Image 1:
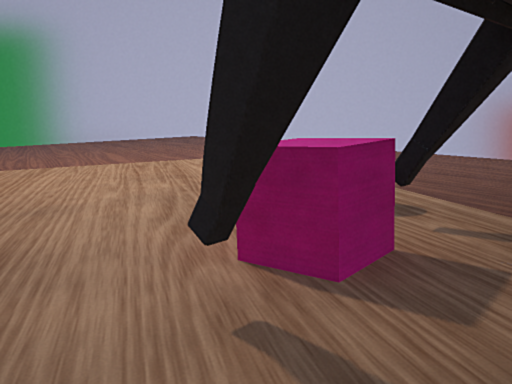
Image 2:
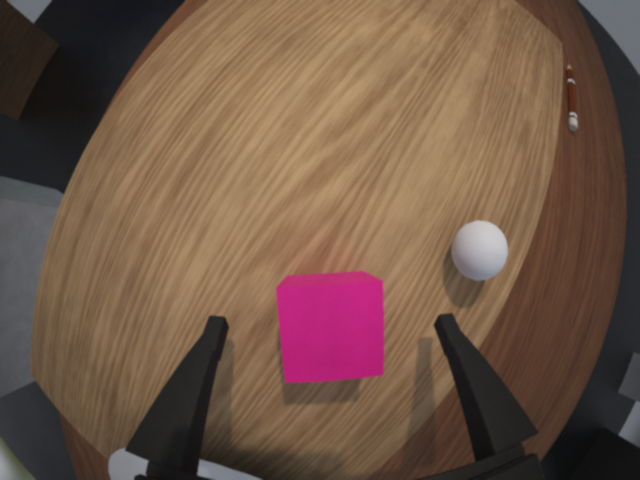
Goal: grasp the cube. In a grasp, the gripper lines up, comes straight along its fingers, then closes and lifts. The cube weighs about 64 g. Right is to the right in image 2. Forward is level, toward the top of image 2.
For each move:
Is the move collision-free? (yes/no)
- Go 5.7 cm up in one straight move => yes
